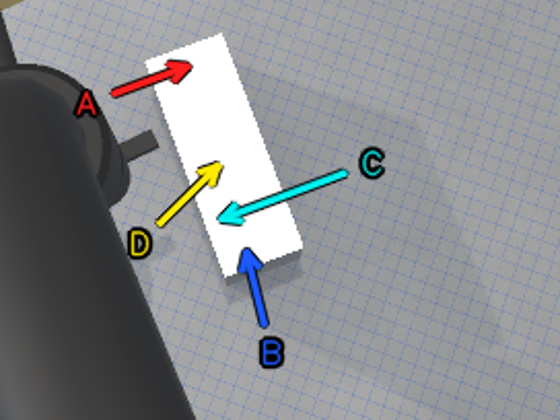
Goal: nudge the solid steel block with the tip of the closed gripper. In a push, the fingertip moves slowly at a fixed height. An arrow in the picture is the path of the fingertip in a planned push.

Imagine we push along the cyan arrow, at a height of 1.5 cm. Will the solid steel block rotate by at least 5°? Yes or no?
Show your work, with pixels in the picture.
The push goes from (344, 173) to (222, 218).
In the picture, it goes mostly left.
The center of mass is at (224, 162).
The push's line passes below the center of mass.
Pushing left, below the center of mass, turns it clockwise.
Answer: Yes
